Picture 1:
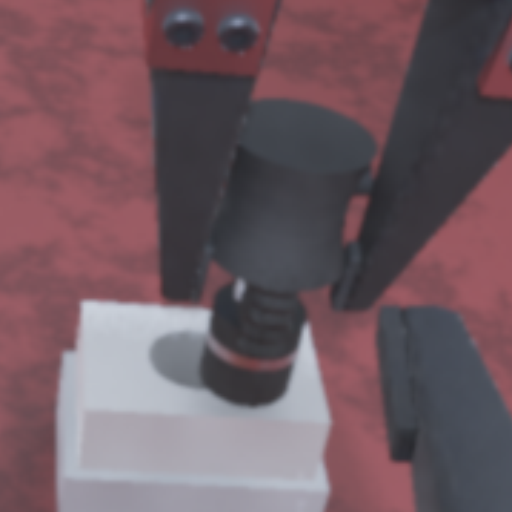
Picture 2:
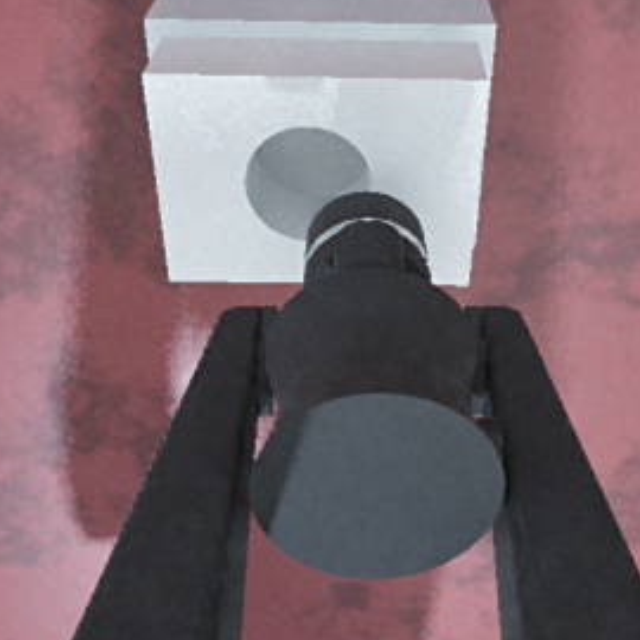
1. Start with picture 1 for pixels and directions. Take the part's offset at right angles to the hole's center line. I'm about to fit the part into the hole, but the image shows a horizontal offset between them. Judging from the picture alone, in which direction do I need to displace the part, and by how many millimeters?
Left, 11.0 mm.
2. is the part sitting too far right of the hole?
yes
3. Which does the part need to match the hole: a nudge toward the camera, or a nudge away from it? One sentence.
It needs a nudge away from the camera.
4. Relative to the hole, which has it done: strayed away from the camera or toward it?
toward
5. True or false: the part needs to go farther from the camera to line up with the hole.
True
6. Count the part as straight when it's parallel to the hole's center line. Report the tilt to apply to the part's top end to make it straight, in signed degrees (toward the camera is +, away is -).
+2°
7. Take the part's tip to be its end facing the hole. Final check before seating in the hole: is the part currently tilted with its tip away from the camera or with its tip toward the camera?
It is tilted with its tip 2° toward the camera.
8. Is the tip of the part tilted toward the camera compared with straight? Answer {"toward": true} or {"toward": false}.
{"toward": true}
